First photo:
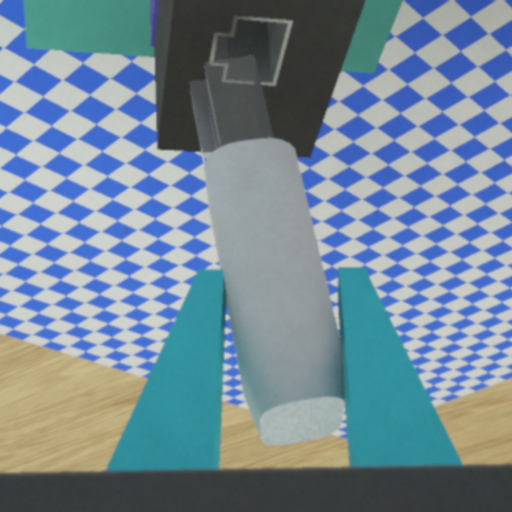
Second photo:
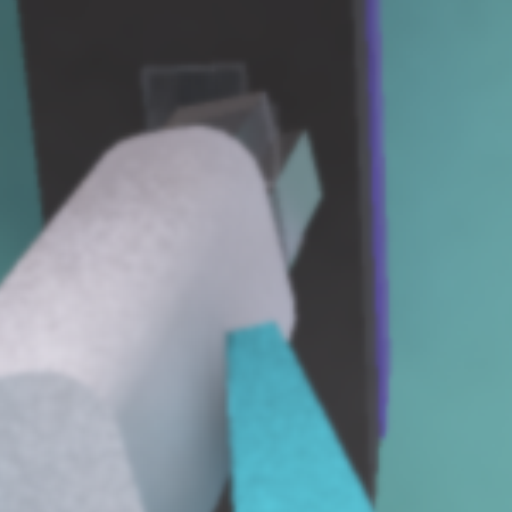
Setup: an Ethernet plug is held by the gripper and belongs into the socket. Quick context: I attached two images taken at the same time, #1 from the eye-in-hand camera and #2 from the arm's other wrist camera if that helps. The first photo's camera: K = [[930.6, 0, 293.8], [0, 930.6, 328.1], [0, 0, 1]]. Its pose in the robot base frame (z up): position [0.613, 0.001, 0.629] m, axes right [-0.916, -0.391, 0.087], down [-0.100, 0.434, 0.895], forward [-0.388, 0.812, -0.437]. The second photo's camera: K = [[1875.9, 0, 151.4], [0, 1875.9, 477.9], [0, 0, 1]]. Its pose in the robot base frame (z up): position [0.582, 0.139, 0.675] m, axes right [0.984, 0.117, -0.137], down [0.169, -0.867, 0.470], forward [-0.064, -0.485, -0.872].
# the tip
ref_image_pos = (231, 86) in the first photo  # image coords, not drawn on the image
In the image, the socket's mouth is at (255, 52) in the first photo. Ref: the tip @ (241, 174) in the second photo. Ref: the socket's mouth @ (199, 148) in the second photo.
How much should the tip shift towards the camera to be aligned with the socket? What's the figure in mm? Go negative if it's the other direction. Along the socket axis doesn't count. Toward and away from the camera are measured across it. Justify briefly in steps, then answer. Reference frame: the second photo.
The second photo: tip at (241, 174), socket at (199, 148)
The first photo: tip at (231, 86), socket at (255, 52)
Let g be the gap along the axis, d the offset away from the second photo's camera, and s the offset to the right in the second photo
s ≈ 3.6 mm
In the second photo it looks 0.7 mm out along the axis: 0.33 g + 0.94 d - 0.04 s = 0.7
In the first photo it looks 4.2 mm out along the axis: 0.74 g - 0.56 d - 0.38 s = 4.2
Solving: g = 6.5 mm, d = -1.4 mm
So: -1.4

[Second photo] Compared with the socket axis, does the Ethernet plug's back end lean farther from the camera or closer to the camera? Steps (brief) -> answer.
If it were straight, the Ethernet plug would be seen about 20° from end-on
It's seen about 23° from end-on
Its back end leans 23 - 20 = 3° farther from the camera, so its tip points closer to the camera
So: farther

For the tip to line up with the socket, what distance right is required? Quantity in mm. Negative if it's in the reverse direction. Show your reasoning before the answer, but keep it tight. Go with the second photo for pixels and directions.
Tip at (241, 174), socket at (199, 148)
Gap along the axis ≈ 6.5 mm
Pushed straight in, it lands at (249, 146)
Its miss has a component of 47.1 px right
Scale that way ≈ 13.11 px/mm
Offset = 47.1 / 13.11 = 3.6 mm
So: -3.6

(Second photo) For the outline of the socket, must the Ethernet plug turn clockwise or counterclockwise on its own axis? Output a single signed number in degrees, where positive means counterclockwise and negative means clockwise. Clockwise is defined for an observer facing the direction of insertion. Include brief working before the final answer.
Across its tip, its midline runs from (184, 185) to (299, 164)
Matched to the socket, that would run from (182, 174) to (300, 174)
So it's rolled about 11° counterclockwise
So: -11

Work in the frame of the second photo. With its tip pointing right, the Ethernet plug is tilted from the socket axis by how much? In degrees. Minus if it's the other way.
6

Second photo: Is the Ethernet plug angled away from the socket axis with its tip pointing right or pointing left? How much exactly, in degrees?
right, 6 degrees
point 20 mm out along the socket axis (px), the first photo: (266, 170)
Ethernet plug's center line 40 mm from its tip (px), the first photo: (287, 352)
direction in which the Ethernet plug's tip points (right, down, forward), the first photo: [-0.19, -0.89, 0.42]
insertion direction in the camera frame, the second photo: [0.14, -0.47, 0.87]
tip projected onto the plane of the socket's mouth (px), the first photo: (228, 50)
